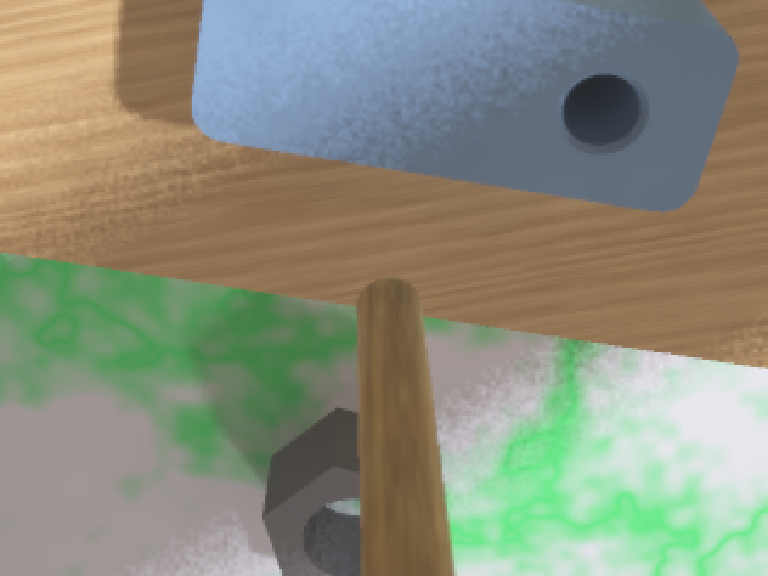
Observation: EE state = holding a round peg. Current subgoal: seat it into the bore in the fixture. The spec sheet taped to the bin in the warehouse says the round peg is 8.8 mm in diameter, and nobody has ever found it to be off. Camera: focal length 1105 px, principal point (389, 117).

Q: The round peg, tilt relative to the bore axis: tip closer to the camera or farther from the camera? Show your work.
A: If it were straight, the round peg would be seen about 34° from end-on
It's seen about 30° from end-on
Its tail end leans 34 - 30 = 4° closer to the camera, so its tip points farther from the camera
Answer: farther
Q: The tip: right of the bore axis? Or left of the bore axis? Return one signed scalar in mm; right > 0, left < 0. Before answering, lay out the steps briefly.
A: Tip at (388, 304), bore at (602, 113)
Gap along the axis ≈ 18.1 mm
Pushed straight in, it lands at (388, 236)
Its miss has a component of 232.5 px left
Scale that way ≈ 6.81 px/mm
Offset = 232.5 / 6.81 = 34.1 mm
Answer: -34.1
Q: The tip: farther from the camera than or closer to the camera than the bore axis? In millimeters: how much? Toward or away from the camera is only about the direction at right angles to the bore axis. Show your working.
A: Tip at (388, 304), bore at (602, 113)
Gap along the axis ≈ 18.1 mm
Pushed straight in, it lands at (388, 236)
Its miss has a component of 84.0 px farther from the camera
Scale that way ≈ 6.02 px/mm
Offset = 84.0 / 6.02 = 14.0 mm
Answer: 14.0 mm farther
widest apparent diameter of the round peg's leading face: 56 px
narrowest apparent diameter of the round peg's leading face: 49 px
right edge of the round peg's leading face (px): (416, 298)
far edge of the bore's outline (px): (607, 147)
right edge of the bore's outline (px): (641, 105)
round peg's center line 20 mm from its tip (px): (394, 388)
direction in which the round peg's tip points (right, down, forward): [-0.04, -0.35, 0.94]
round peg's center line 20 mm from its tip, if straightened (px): (388, 398)
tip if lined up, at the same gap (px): (627, 170)
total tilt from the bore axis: 4°
